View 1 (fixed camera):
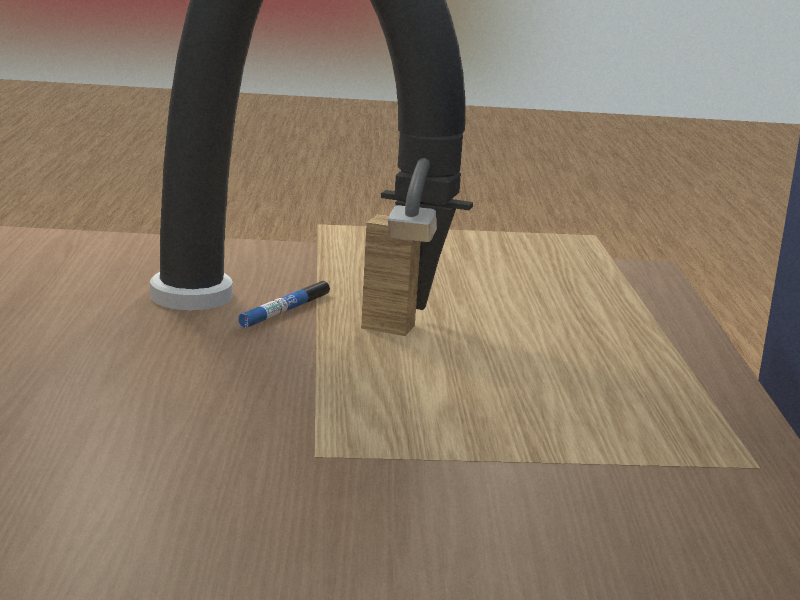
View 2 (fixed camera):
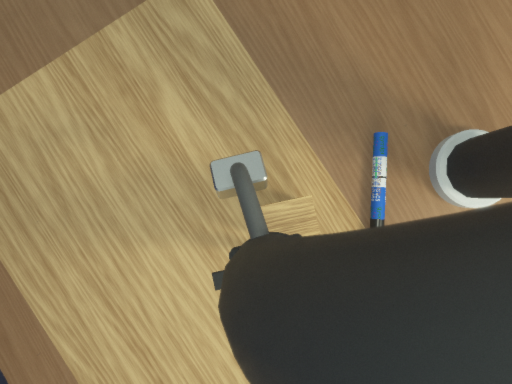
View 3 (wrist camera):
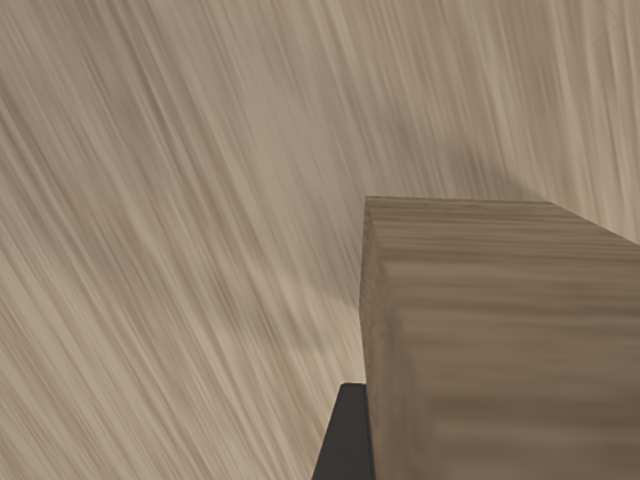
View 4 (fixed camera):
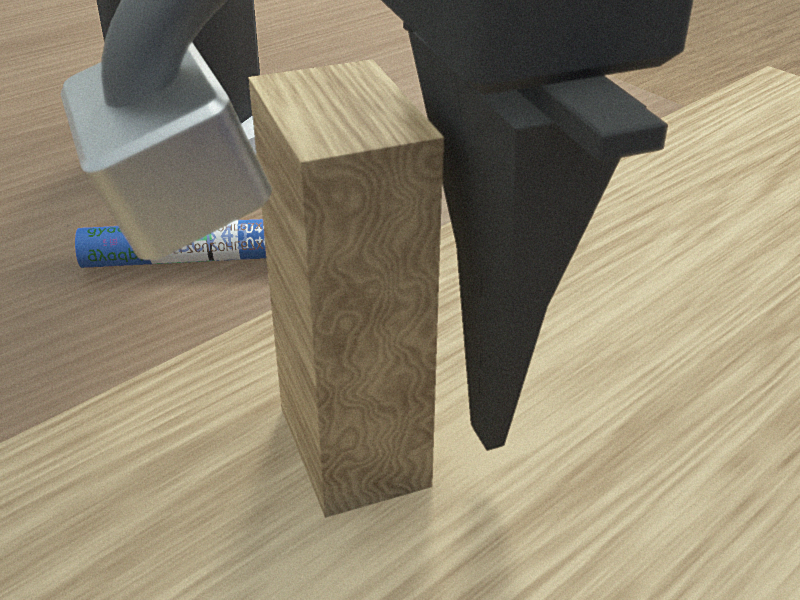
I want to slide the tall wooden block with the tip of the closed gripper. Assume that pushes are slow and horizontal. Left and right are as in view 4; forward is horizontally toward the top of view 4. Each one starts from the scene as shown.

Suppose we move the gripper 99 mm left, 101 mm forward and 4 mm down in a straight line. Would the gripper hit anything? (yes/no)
yes

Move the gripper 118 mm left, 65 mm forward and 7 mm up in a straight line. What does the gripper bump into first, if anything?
The tall wooden block

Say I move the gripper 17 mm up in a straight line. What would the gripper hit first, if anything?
Nothing

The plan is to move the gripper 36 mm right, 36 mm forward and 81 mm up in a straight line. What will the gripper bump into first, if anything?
Nothing
